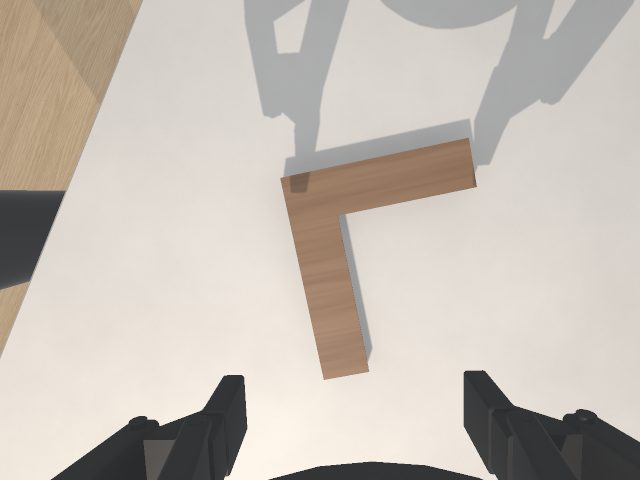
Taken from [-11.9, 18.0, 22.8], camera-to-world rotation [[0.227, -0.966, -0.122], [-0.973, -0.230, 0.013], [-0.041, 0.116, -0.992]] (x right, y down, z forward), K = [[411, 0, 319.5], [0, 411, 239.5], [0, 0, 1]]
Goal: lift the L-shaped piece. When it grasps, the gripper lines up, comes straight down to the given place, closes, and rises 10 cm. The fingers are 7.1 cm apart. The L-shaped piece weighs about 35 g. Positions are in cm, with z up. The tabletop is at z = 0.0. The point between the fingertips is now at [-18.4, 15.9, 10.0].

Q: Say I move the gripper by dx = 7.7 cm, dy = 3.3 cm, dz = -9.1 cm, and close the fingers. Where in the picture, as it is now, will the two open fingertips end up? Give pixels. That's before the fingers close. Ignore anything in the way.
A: [252, 166] and [387, 161]

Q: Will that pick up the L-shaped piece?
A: No.

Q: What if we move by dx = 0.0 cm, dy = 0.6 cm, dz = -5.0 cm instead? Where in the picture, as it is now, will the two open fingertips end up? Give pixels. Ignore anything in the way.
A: [257, 343] and [415, 339]

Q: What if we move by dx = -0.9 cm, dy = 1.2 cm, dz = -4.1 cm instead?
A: [236, 367] and [400, 364]

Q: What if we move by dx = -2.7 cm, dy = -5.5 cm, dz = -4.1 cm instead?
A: [376, 441] and [543, 439]

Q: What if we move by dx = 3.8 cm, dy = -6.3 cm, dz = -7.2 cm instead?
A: [417, 287] and [564, 282]

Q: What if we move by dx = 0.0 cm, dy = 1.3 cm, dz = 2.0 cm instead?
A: [187, 428] and [440, 425]

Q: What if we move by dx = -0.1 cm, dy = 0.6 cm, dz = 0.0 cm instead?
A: [228, 400] and [444, 397]

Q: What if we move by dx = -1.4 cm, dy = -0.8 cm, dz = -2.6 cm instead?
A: [271, 406] and [452, 404]

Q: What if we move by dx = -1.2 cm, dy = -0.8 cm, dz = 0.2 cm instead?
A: [260, 443] and [478, 440]
